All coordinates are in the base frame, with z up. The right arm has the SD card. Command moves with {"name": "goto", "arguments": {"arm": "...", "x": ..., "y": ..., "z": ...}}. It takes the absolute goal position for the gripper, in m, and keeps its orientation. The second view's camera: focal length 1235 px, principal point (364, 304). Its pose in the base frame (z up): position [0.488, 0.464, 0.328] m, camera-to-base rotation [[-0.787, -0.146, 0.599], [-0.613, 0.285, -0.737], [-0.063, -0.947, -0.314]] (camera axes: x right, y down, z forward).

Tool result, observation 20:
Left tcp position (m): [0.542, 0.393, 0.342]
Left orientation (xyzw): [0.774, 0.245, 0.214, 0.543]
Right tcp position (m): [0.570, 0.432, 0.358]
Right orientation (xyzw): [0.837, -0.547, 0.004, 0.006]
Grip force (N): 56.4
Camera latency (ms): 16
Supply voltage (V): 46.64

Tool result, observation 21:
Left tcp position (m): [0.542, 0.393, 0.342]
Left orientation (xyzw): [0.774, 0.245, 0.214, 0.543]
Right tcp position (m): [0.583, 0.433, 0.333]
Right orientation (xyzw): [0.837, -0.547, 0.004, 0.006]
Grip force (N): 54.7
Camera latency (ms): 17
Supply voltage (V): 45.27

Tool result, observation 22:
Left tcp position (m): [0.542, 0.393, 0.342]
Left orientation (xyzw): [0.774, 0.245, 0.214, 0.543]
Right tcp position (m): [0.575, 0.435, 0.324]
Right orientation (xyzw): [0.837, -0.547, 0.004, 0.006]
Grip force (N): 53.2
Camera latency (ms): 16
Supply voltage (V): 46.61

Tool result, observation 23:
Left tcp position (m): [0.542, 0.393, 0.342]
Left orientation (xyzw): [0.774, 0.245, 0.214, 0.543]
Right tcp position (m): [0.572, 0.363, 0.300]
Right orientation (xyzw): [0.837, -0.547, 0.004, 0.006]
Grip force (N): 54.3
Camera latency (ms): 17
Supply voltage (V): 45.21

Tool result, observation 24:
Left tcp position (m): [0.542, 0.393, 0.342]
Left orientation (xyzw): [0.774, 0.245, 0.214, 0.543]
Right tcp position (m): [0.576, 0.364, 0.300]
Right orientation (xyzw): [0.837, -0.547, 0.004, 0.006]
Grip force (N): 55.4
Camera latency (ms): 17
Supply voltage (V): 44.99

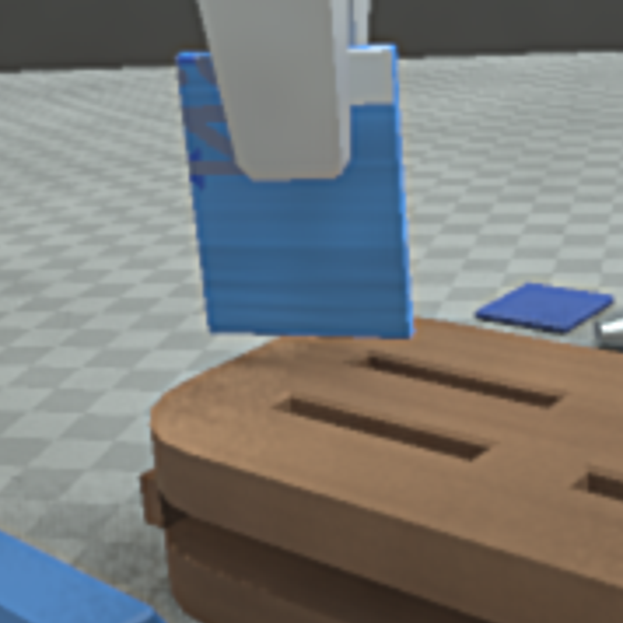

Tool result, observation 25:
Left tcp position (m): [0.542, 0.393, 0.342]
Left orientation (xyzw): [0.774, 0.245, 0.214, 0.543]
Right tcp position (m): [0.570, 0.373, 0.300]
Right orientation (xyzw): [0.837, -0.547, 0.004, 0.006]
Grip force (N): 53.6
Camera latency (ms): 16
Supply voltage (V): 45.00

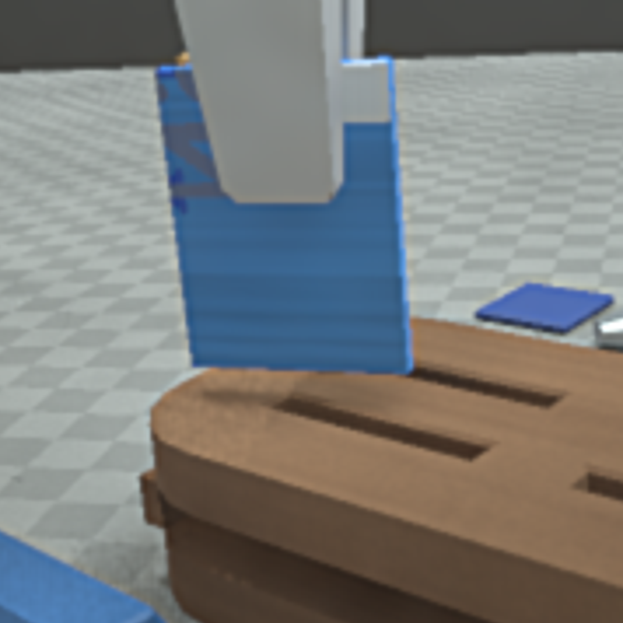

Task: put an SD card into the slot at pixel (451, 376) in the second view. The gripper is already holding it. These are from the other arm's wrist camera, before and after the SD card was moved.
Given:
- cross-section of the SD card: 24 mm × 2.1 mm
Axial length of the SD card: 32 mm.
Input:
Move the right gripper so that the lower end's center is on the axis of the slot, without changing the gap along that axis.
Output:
{"name": "goto", "arguments": {"arm": "right", "x": 0.559, "y": 0.360, "z": 0.300}}
